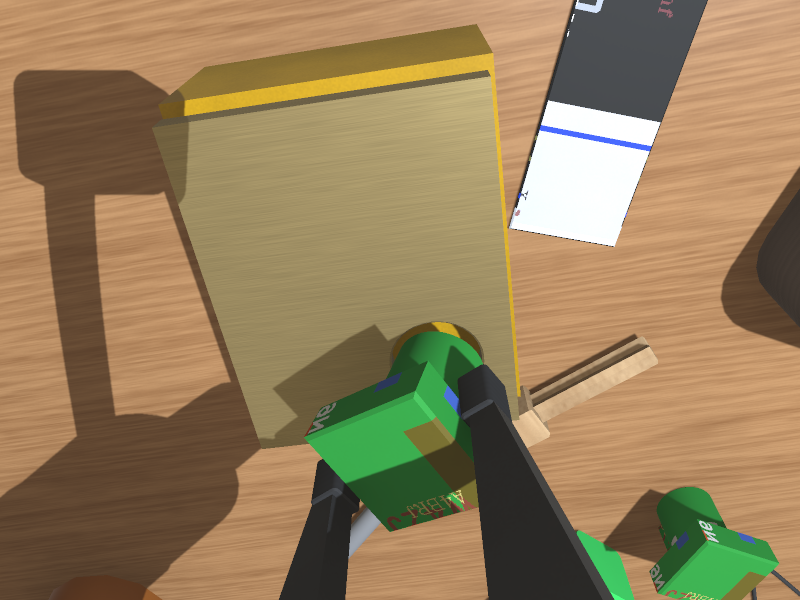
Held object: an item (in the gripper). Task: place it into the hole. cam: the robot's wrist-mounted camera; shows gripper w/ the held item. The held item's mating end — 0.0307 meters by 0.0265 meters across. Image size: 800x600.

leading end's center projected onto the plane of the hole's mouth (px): x=440, y=354
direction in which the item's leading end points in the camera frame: [0.28, -0.53, 0.80]
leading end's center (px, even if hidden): x=441, y=366
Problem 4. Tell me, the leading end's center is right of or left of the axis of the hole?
right
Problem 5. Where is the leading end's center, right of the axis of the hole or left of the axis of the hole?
right
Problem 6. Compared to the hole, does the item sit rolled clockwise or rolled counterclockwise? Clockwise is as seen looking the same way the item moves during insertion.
counterclockwise
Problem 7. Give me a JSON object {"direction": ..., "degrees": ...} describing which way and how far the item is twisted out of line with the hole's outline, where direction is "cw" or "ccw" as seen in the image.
{"direction": "ccw", "degrees": 28.7}
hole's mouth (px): x=436, y=361
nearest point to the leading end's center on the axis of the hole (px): x=437, y=374
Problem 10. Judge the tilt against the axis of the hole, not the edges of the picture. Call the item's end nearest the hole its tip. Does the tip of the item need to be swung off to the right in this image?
No.
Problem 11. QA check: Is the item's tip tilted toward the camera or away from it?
The tip is tilted 1.8° toward the camera.
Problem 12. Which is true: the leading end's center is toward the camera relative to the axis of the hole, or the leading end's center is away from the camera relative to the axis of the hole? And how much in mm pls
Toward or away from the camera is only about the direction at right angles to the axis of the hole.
toward, 2.7 mm
